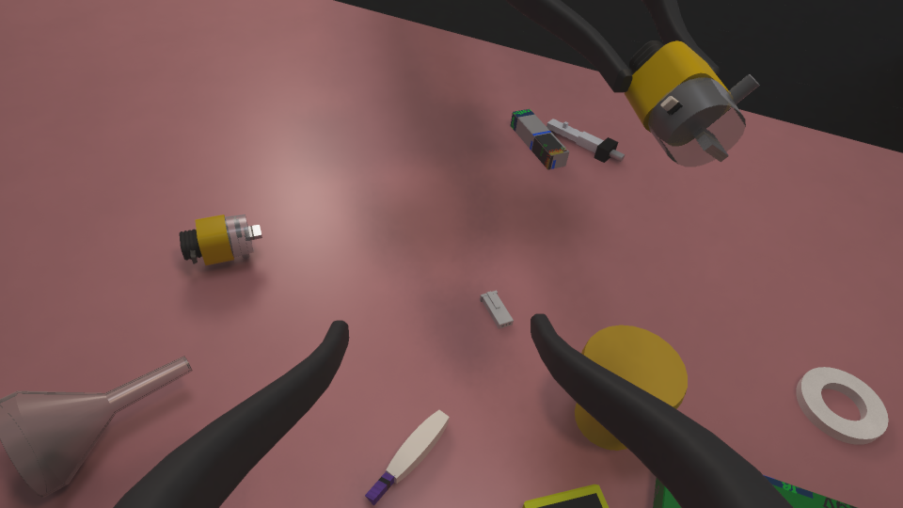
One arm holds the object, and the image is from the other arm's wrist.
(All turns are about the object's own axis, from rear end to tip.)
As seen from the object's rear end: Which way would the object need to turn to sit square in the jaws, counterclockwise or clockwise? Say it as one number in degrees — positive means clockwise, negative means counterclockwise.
31.3
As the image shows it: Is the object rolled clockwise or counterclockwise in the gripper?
Clockwise
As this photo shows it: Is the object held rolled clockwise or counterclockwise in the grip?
Clockwise
